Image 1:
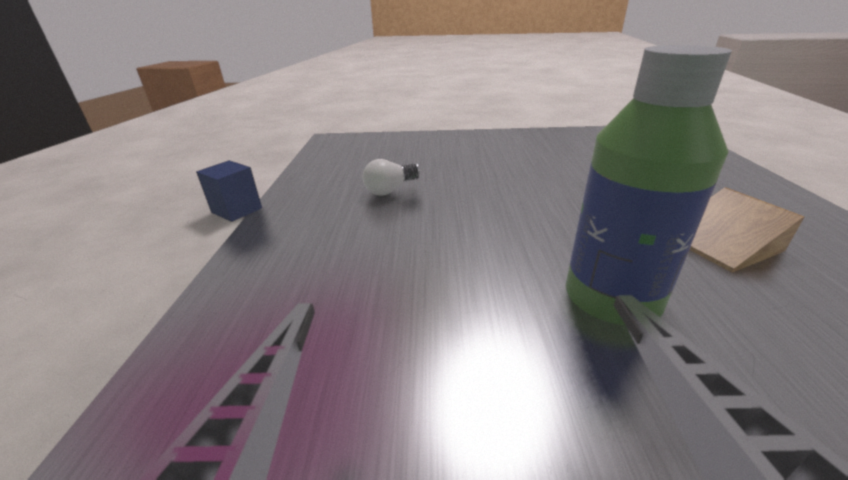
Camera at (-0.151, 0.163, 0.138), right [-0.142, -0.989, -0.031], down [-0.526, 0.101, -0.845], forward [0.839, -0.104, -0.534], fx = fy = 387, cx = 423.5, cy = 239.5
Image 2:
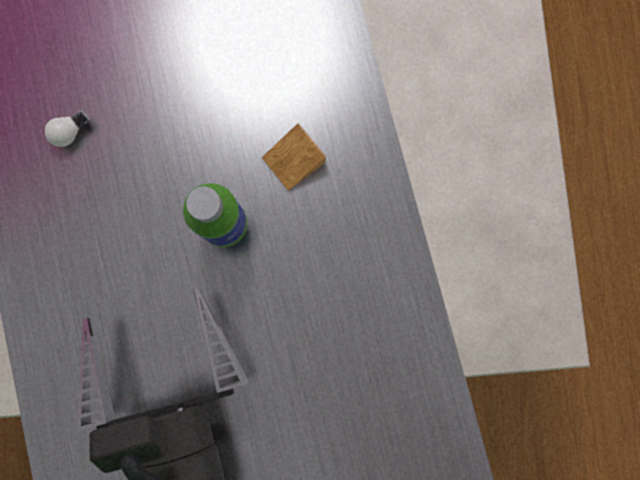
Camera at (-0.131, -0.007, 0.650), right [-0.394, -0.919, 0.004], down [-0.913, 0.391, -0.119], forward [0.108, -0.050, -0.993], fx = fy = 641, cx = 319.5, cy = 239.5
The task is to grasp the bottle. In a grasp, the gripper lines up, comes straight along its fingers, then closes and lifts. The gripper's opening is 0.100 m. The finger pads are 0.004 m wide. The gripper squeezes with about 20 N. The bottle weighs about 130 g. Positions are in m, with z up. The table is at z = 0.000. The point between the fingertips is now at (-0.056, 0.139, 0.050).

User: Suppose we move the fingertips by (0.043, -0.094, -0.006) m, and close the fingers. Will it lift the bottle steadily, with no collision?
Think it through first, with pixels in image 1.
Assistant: Open fingertips: (533, 230) and (753, 224)
Their height above the table: 0.045 m
Way in: clear.
The fingers overlap it by 0.018 m from their tips.
Width at the pads: 0.046 m
Once gripped, the pads press on it about 15° from head-on.
Weight: about 130 g
Center of mass: (638, 209)
The pads can hold that.
Answer: Yes.
